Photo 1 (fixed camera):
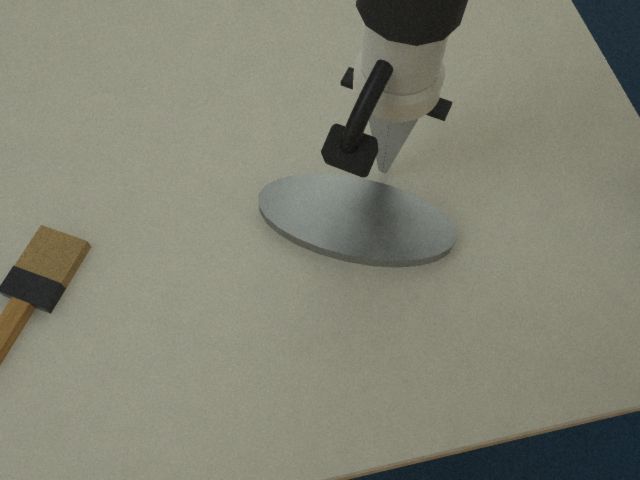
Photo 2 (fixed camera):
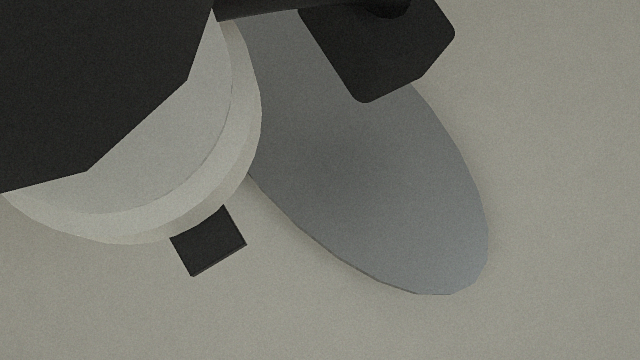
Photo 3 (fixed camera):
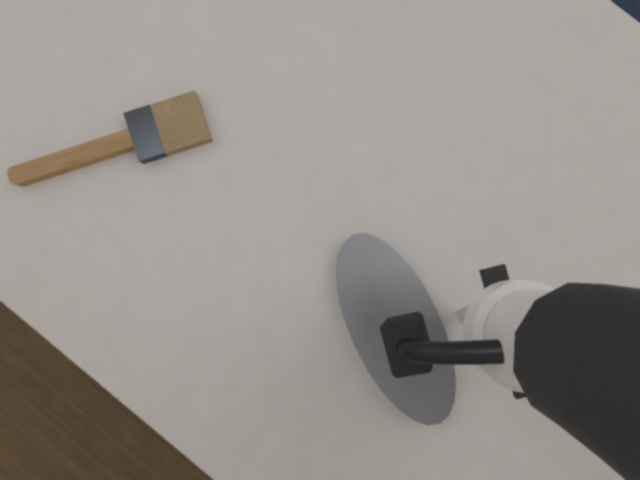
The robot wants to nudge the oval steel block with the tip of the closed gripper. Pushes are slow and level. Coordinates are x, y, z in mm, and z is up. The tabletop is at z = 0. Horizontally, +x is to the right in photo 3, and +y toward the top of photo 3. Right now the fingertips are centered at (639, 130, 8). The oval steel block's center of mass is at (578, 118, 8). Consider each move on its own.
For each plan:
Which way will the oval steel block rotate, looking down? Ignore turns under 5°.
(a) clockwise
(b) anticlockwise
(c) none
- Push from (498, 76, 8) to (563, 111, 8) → c
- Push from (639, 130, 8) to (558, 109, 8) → a
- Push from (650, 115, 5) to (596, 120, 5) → c
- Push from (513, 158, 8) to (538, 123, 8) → c
